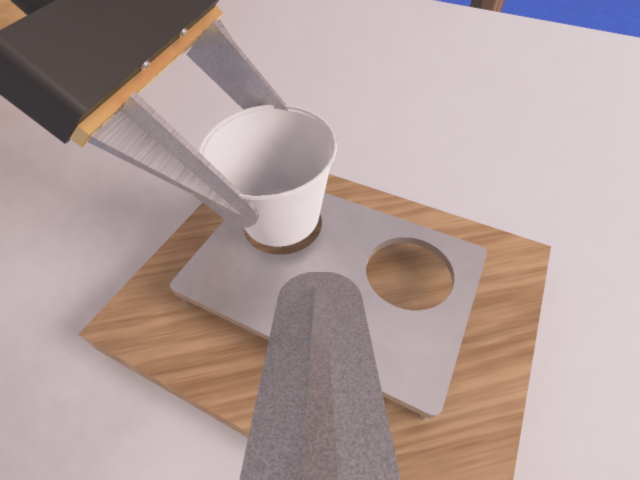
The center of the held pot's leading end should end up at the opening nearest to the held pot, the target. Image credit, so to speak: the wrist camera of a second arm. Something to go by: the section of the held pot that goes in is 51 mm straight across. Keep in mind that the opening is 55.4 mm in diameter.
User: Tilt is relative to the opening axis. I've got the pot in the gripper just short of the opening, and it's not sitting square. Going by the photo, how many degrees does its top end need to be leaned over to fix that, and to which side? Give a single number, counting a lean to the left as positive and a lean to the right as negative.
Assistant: -2.5°
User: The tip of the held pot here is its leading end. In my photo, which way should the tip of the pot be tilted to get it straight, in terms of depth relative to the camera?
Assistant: Toward the camera
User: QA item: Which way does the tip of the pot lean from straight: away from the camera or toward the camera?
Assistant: The tip leans 1.8° away from the camera.
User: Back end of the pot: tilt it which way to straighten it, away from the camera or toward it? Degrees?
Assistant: Away from the camera, 1.8°
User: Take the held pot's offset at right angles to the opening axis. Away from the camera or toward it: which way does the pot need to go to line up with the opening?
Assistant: away
